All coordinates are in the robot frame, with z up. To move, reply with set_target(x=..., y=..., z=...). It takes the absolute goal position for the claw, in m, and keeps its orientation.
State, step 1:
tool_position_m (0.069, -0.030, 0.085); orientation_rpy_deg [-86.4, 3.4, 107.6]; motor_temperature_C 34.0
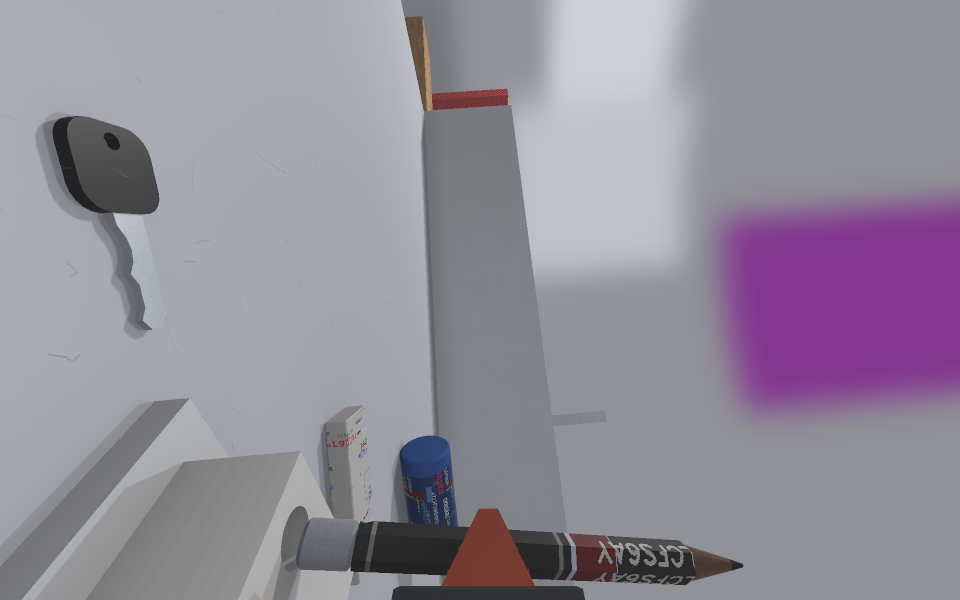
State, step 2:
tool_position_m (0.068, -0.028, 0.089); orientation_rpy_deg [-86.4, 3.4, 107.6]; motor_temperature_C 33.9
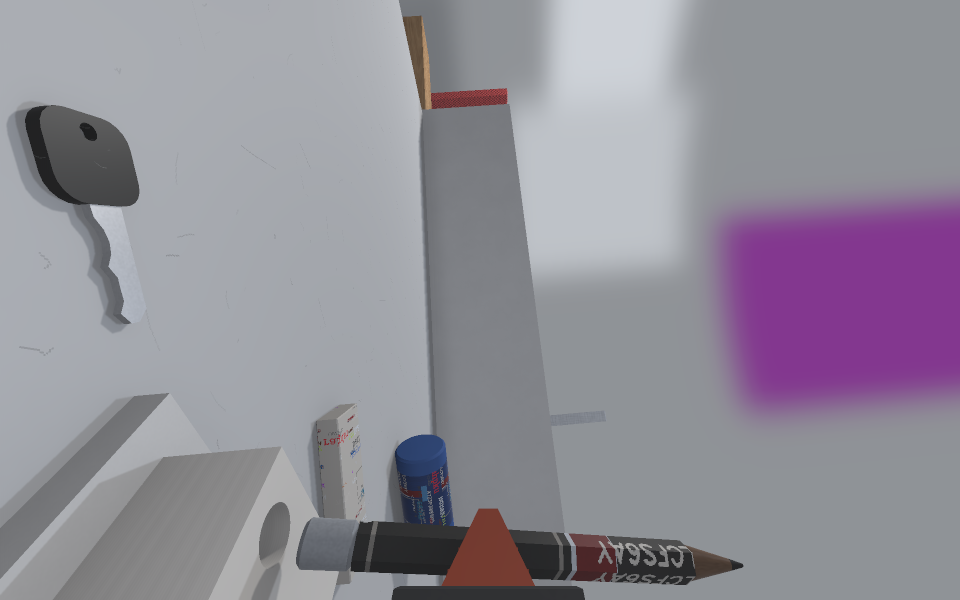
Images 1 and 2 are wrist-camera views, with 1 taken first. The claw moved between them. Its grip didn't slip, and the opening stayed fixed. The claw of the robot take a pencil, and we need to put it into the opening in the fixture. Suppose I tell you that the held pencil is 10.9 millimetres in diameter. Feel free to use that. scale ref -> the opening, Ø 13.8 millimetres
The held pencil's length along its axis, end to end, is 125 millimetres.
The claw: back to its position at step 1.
set_target(x=0.069, y=-0.030, z=0.085)
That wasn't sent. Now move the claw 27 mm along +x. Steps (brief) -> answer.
Now at (0.068, -0.028, 0.089)
Move by (0.027, 0.000, 0.000)
x: 0.068 + 0.027 = 0.095
y: -0.028 + 0.000 = -0.028
z: 0.089 + 0.000 = 0.089
Answer: set_target(x=0.095, y=-0.028, z=0.089)
